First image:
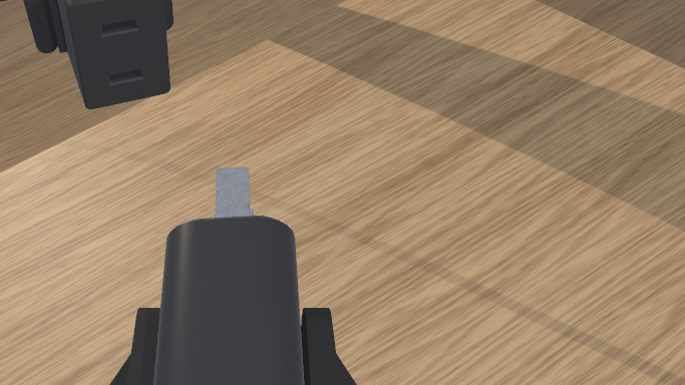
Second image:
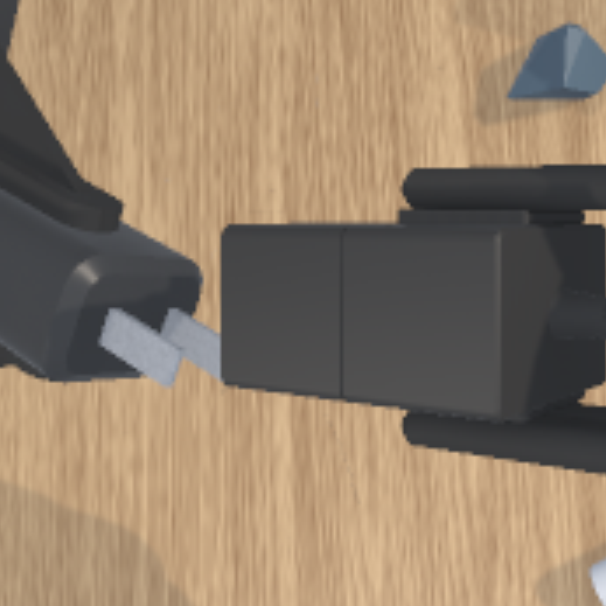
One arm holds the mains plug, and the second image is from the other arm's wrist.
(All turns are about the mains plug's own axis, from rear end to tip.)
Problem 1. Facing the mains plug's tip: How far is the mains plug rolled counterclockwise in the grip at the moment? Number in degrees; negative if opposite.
-6
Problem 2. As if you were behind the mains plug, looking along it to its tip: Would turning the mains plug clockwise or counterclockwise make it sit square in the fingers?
clockwise
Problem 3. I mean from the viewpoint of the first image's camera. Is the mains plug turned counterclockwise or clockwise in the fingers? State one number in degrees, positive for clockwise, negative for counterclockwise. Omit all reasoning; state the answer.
-6
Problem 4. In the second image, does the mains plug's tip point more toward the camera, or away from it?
toward
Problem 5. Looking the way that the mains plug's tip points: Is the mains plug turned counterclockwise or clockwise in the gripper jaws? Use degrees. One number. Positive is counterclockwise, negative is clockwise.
6
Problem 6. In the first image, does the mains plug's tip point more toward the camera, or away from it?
away
